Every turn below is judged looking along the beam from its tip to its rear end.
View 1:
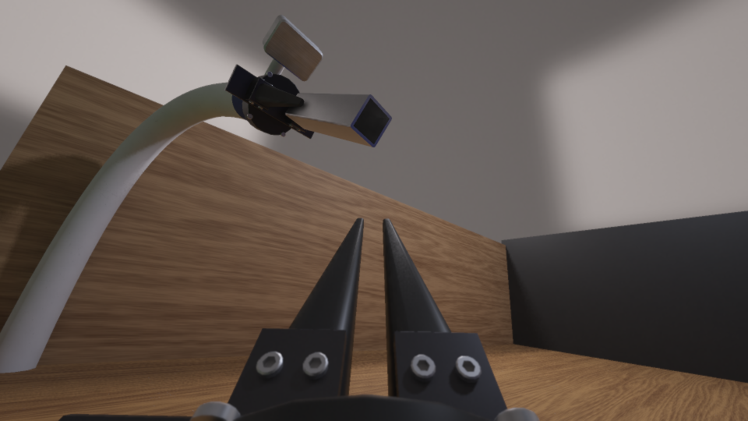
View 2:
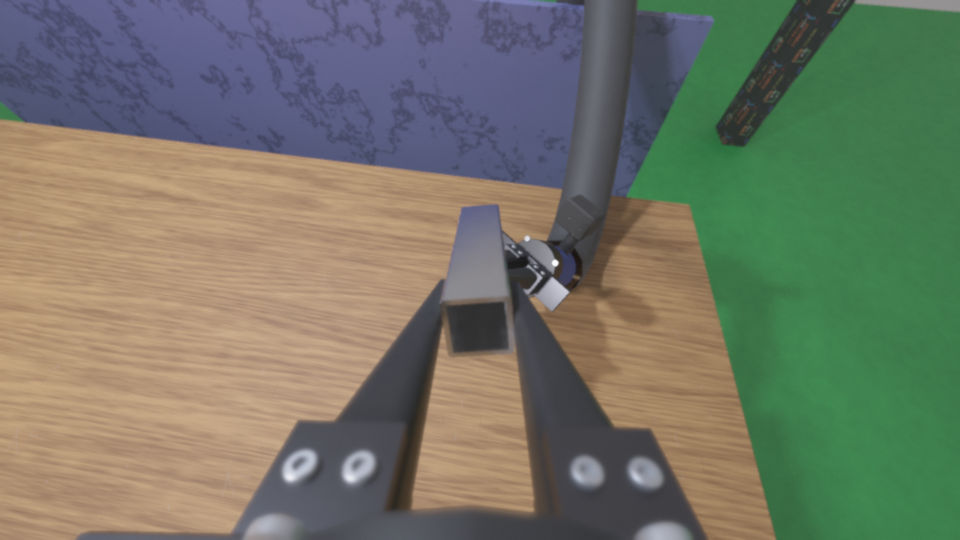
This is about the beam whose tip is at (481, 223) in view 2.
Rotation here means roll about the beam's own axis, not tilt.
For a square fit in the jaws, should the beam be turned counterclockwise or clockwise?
counterclockwise
